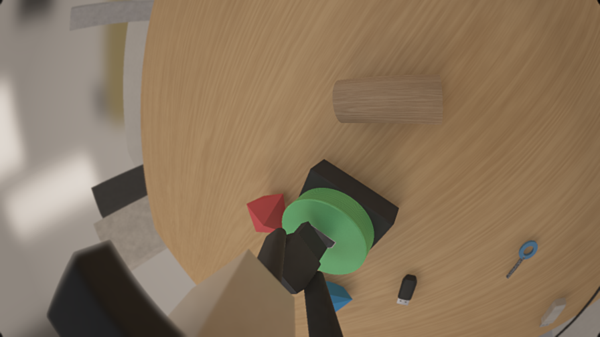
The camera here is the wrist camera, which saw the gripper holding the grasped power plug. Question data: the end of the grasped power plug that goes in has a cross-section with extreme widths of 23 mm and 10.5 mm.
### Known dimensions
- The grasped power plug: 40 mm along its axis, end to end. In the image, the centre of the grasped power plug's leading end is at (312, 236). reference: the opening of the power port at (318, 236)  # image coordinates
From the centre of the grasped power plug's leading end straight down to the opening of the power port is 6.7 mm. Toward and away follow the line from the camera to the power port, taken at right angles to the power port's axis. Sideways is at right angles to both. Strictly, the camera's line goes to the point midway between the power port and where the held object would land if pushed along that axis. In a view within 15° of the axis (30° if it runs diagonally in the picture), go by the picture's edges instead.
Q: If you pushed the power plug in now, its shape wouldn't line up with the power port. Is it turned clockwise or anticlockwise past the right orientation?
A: It's turned clockwise past it.

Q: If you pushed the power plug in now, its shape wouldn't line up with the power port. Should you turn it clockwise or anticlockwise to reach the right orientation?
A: Turn it anticlockwise.

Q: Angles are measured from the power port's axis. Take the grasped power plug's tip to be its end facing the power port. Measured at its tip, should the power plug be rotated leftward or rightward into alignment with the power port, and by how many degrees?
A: Rightward, 4°

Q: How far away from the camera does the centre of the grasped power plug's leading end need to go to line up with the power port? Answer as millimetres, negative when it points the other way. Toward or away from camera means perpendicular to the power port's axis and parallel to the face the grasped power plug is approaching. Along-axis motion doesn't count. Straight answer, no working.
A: 4.4

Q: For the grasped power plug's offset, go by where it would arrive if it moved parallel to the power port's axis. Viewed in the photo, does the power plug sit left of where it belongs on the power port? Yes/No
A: Yes
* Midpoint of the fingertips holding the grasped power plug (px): (295, 258)
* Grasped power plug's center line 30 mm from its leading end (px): (288, 268)
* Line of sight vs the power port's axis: 49°
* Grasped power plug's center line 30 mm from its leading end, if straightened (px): (285, 266)
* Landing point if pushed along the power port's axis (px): (317, 230)
